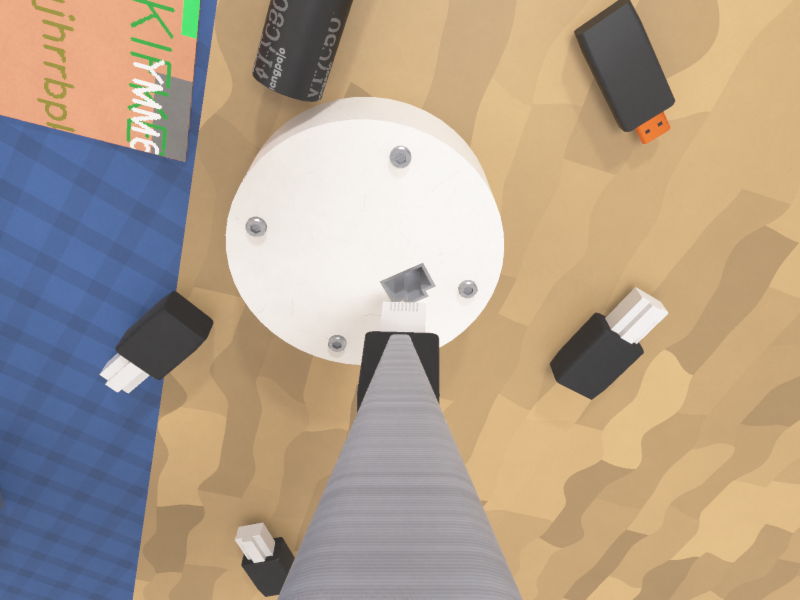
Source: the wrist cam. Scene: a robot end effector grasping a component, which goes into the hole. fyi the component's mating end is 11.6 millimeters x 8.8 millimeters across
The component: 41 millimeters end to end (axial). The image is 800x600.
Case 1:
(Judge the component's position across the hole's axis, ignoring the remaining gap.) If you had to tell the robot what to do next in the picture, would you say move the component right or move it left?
I'd say move it right.

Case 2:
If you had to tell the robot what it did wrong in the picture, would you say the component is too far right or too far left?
I'd say it's too far left.

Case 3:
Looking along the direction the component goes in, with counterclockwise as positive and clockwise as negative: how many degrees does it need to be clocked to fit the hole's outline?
26.3°

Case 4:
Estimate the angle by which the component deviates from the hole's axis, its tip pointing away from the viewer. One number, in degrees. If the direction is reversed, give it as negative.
-4.9

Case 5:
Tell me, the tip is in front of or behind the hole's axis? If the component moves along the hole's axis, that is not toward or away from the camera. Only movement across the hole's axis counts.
behind

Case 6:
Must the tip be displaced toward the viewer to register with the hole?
yes

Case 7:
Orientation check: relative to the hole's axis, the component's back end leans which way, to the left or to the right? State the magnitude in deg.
left, 3.8 degrees

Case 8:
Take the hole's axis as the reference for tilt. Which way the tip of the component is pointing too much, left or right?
It points too much to the right.

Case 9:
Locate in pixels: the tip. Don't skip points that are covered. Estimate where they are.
[404, 311]

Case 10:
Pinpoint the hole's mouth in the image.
[407, 283]

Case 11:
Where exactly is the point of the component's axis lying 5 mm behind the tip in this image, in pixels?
[403, 323]

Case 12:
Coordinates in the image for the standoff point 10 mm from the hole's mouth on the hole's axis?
[408, 302]

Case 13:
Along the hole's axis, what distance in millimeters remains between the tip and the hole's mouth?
12.2 mm

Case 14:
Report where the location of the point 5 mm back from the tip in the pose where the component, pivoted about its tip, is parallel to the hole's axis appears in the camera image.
[404, 321]

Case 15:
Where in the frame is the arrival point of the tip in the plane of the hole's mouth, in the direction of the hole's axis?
[403, 287]

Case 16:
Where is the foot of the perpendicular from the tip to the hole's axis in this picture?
[409, 307]

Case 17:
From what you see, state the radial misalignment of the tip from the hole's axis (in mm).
1.7 mm
